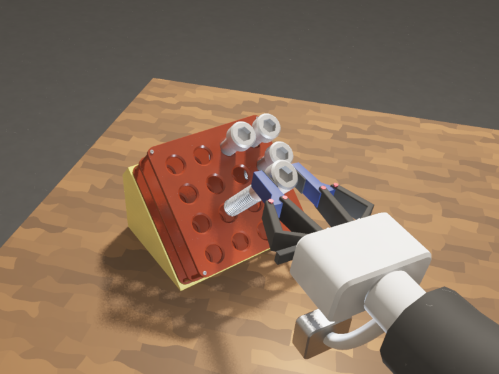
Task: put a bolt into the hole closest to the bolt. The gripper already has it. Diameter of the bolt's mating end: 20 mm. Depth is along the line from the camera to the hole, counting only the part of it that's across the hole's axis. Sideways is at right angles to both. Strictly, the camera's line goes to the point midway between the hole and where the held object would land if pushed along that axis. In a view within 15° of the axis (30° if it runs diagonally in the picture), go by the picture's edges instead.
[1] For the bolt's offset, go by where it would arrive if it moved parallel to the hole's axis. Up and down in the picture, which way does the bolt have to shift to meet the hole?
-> Down
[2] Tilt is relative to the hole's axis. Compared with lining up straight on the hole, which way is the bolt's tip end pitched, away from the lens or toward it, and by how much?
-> Toward the lens, 7°
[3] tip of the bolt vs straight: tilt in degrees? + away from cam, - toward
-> -7°
